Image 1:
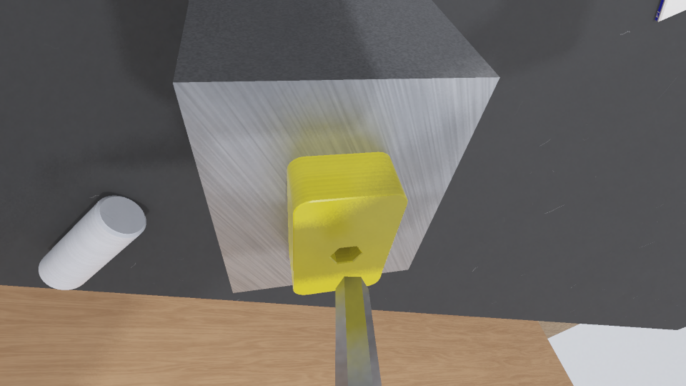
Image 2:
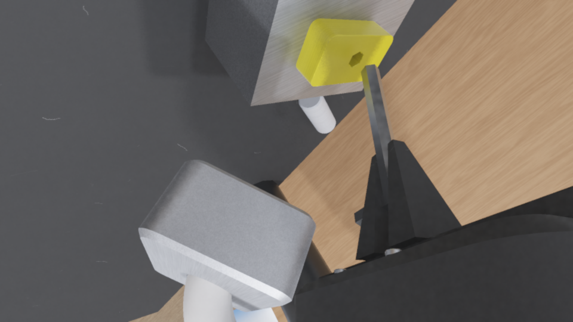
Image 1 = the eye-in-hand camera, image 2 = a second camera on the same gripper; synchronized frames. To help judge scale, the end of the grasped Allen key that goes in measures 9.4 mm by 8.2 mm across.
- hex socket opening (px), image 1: [346, 255]
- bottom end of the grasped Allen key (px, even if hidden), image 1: [351, 287]
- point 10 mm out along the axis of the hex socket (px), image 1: [353, 285]
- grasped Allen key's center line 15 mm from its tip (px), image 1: [354, 324]
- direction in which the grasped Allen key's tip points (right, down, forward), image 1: [-0.02, -0.36, 0.93]
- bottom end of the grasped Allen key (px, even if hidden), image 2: [369, 69]
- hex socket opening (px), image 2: [356, 59]
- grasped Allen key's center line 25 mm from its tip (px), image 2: [376, 105]
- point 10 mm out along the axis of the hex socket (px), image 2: [367, 70]
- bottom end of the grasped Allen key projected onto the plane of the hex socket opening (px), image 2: [358, 59]
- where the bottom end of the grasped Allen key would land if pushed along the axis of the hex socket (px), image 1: [345, 259]
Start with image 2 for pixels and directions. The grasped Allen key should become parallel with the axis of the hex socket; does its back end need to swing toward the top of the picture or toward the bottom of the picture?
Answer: up
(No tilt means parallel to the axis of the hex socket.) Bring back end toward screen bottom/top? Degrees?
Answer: Toward screen top, 23°
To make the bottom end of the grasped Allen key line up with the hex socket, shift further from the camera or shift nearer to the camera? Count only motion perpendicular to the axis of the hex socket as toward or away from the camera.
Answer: nearer
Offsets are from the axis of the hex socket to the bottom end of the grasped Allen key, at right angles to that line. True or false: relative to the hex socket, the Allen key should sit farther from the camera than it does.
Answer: False
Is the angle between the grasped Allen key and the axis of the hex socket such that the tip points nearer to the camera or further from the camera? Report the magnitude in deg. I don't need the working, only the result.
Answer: 20° further
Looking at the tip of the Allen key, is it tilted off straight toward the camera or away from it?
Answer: Away
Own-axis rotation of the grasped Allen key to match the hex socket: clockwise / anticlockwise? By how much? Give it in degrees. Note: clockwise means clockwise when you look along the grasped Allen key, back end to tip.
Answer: 1° clockwise
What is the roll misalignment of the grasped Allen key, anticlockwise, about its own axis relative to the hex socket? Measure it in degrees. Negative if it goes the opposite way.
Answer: +1
